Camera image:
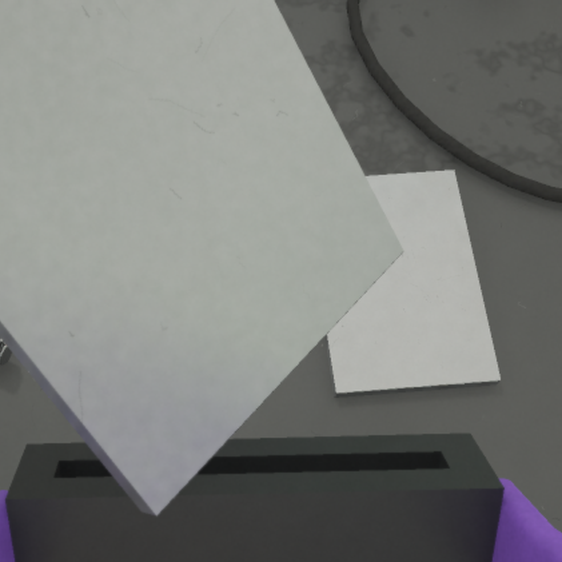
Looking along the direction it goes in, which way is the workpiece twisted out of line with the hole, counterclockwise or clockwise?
It's twisted 40° counterclockwise out of line.

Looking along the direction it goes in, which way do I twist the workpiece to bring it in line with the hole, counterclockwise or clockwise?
Twist it 40° clockwise.

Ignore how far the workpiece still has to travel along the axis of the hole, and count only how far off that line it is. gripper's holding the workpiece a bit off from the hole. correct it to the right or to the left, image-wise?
to the left

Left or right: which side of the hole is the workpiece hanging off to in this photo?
right

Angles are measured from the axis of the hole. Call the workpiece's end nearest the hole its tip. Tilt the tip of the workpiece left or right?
Left

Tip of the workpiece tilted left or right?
Right

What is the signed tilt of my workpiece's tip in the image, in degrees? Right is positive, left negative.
31°

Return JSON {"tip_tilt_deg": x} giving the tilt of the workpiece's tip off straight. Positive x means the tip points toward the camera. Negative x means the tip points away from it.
{"tip_tilt_deg": -5}
